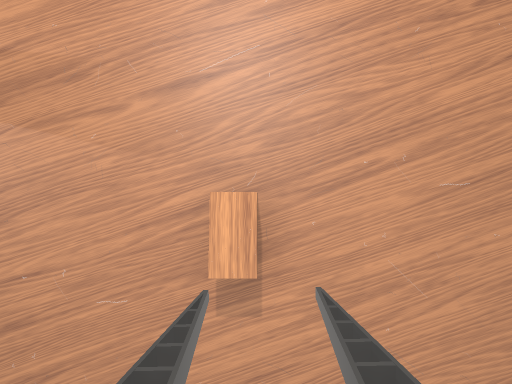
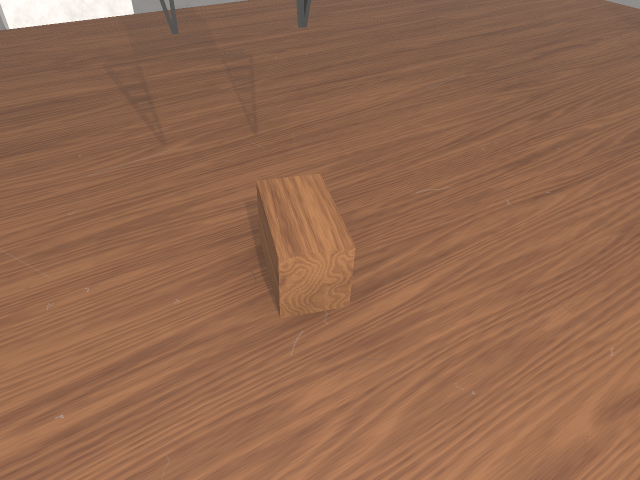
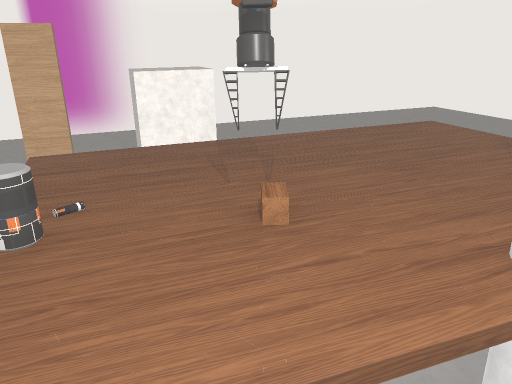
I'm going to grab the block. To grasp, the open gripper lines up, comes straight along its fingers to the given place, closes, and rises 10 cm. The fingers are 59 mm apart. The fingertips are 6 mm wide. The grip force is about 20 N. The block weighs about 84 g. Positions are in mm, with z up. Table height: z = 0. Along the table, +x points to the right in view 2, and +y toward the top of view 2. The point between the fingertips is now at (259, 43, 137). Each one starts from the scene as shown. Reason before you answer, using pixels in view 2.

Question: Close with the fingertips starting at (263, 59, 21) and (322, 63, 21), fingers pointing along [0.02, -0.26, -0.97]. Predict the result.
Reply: Open fingertips: (262, 205) and (350, 204)
Their height above the table: 21 mm
Way in: clear.
The fingers overlap it by 9 mm from their tips.
They only catch its edge, so the first finger pushes it aside.
Answer: A finger catches its edge, and pushes it aside.

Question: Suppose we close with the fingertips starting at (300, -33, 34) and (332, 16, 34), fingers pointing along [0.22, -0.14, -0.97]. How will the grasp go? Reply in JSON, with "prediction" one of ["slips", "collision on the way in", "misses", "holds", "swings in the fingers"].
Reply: Open fingertips: (318, 294) and (372, 234)
Their height above the table: 34 mm
Way in: clear.
The fingers overlap it by 14 mm from their tips.
They meet a corner or a slope.
That's too steep for friction to hold.
Answer: {"prediction": "slips"}

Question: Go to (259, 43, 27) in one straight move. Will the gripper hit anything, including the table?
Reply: Path of the gripper's tip: (240, 30) to (253, 212)
Height above the table: 137 mm to 27 mm
After 91 mm, a finger hits the block at (300, 178).
Answer: Yes.

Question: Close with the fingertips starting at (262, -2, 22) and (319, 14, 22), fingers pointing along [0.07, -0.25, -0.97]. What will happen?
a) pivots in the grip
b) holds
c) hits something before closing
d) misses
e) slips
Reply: Open fingertips: (249, 267) and (348, 250)
Their height above the table: 22 mm
Way in: clear.
The fingers overlap it by 25 mm from their tips.
Width at the pads: 41 mm
Once gripped, the pads press on it head-on.
Weight: about 84 g
Center of mass: (301, 241)
The pads can hold that.
Answer: b

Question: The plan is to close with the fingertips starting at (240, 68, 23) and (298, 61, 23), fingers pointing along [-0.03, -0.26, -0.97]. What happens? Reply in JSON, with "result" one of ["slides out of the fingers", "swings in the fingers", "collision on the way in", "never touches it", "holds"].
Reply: Open fingertips: (228, 195) and (315, 203)
Their height above the table: 23 mm
Way in: a finger hits the block at (319, 185).
Answer: {"result": "collision on the way in"}

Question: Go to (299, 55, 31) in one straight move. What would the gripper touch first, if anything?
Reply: Path of the gripper's tip: (240, 30) to (316, 198)
Height above the table: 137 mm to 31 mm
After 97 mm, a finger hits the block at (257, 184).
Answer: The block

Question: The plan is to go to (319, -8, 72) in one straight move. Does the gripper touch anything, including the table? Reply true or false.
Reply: Path of the gripper's tip: (240, 30) to (357, 204)
Height above the table: 137 mm to 72 mm
Nothing is in the way.
Answer: false

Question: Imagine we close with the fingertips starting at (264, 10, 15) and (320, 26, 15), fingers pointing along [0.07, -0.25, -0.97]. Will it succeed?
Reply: Open fingertips: (255, 263) and (349, 247)
Their height above the table: 15 mm
Way in: clear.
The fingers overlap it by 33 mm from their tips.
Width at the pads: 41 mm
Once gripped, the pads press on it head-on.
Weight: about 84 g
Center of mass: (301, 241)
The pads can hold that.
Answer: Yes.
